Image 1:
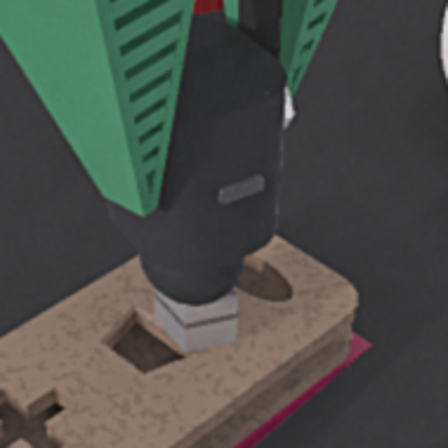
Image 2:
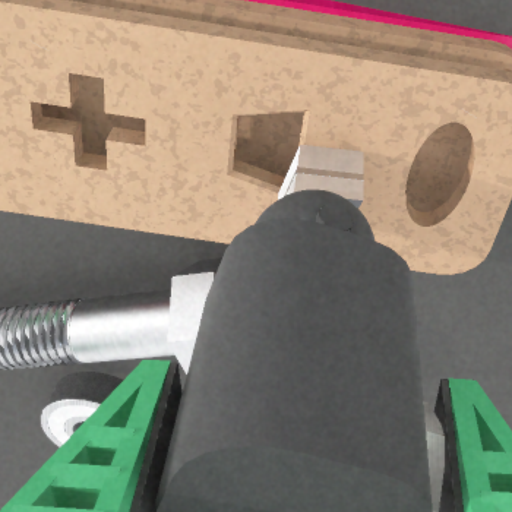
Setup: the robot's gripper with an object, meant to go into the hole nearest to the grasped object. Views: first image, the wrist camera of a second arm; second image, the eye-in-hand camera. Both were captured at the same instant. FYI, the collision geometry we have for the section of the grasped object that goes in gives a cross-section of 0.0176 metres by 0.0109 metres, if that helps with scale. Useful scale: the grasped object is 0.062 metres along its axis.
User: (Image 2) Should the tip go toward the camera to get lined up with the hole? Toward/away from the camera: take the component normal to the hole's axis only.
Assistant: Yes
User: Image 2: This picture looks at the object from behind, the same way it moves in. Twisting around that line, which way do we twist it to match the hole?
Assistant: Counterclockwise.
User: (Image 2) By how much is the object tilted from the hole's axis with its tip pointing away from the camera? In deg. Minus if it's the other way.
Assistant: 0
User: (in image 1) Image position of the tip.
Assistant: (191, 327)
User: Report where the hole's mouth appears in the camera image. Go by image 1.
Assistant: (144, 342)
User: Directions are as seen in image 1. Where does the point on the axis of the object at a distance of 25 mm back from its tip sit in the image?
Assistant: (191, 235)
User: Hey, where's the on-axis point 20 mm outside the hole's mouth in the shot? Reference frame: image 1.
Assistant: (141, 269)
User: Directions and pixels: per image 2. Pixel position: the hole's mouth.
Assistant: (266, 151)
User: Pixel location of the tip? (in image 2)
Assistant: (317, 176)
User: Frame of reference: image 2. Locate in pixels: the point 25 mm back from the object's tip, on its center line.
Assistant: (308, 277)
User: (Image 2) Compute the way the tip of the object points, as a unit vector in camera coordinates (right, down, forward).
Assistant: [0.05, -0.57, 0.82]
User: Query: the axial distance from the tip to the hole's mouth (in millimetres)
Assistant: 0.2
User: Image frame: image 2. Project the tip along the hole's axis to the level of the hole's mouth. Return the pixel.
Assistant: (317, 175)
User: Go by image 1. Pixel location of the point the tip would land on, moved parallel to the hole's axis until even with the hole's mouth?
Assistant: (191, 328)
